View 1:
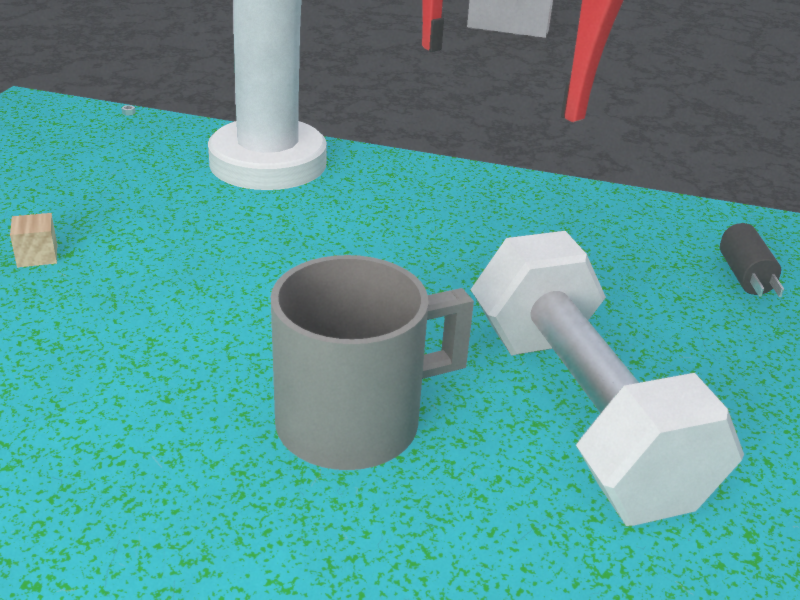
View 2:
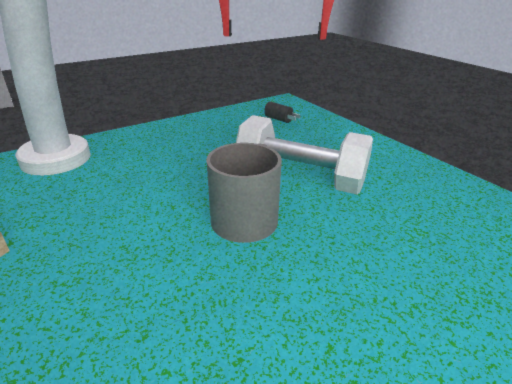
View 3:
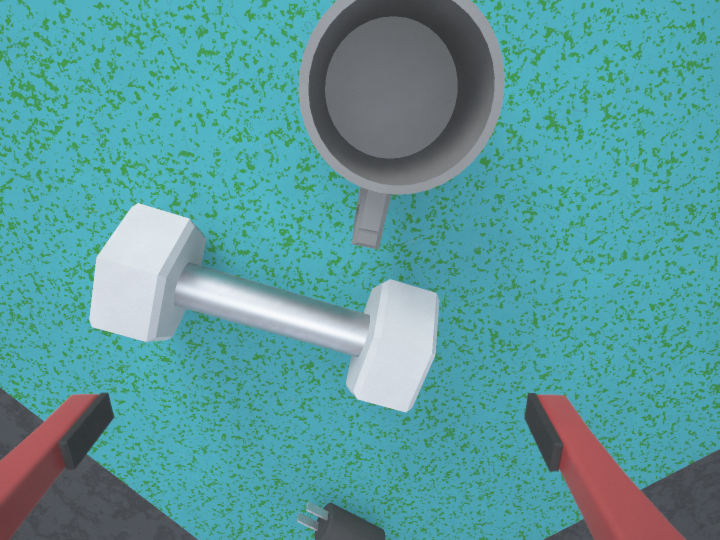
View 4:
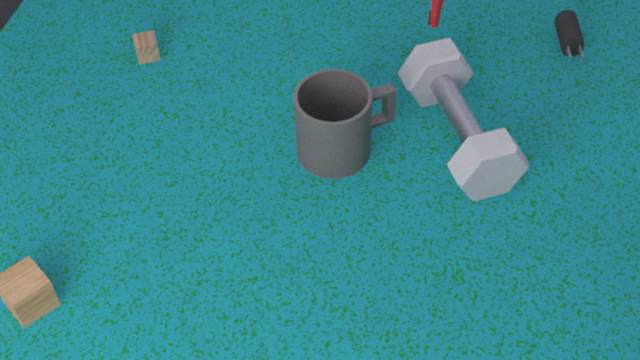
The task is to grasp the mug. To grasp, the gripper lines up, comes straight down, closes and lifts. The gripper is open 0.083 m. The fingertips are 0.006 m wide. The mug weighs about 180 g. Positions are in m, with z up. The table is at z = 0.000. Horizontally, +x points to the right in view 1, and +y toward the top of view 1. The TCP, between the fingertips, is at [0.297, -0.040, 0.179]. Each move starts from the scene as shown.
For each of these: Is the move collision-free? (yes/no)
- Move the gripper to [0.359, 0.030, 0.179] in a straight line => yes
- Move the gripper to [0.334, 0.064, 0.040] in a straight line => no
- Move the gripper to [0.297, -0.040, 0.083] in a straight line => yes
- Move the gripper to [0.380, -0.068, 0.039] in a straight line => no
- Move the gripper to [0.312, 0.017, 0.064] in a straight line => yes
